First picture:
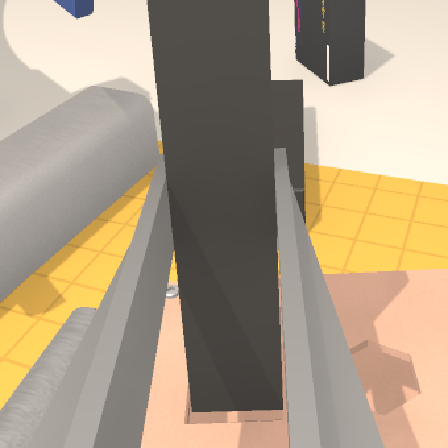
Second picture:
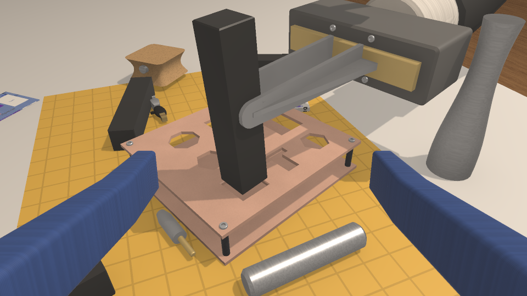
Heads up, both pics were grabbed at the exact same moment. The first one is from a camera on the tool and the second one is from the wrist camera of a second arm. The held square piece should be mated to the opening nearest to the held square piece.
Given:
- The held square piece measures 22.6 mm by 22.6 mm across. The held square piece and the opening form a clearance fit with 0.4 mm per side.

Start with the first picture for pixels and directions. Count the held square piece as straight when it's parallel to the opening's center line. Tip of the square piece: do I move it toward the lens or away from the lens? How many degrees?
Away from the lens, 4°
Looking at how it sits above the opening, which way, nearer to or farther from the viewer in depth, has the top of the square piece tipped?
Away from the viewer
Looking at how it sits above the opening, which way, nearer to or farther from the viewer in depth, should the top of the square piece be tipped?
Toward the viewer
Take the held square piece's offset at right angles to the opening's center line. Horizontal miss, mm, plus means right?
1.2 mm
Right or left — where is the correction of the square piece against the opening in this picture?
Left
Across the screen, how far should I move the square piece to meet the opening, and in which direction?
1.2 mm to the left
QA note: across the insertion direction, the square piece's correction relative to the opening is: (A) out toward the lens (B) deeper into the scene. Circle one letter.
B
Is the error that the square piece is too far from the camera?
No
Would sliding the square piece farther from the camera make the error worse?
No
